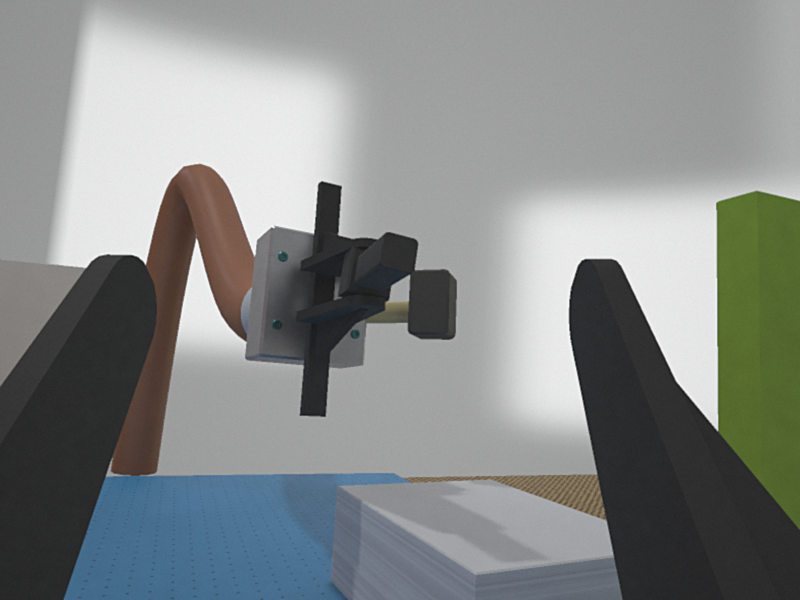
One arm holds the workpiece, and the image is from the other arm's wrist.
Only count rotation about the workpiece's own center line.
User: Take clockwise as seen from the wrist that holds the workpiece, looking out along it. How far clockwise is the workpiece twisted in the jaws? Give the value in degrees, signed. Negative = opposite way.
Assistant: -5.9
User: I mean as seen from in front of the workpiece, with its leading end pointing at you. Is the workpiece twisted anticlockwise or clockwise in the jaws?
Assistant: clockwise
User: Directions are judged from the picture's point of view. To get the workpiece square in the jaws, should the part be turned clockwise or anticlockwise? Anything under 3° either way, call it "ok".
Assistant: anticlockwise
